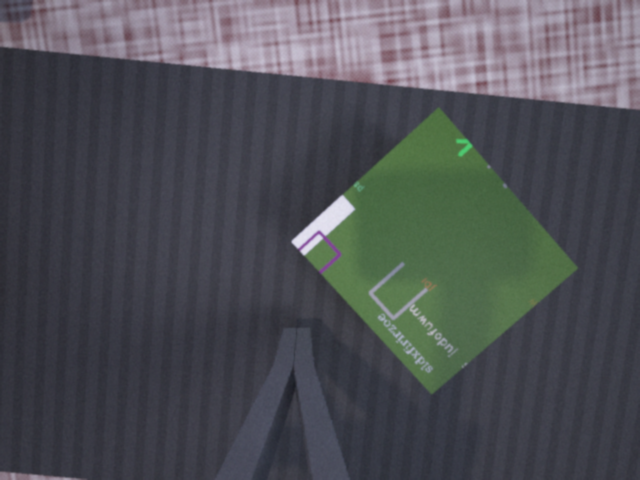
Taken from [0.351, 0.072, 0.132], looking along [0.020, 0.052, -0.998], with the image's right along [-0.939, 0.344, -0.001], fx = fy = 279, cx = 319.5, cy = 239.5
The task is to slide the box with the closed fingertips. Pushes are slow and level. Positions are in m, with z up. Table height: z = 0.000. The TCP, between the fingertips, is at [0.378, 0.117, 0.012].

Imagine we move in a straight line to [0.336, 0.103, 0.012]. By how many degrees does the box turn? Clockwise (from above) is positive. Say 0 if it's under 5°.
0

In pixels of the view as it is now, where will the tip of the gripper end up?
[377, 279]
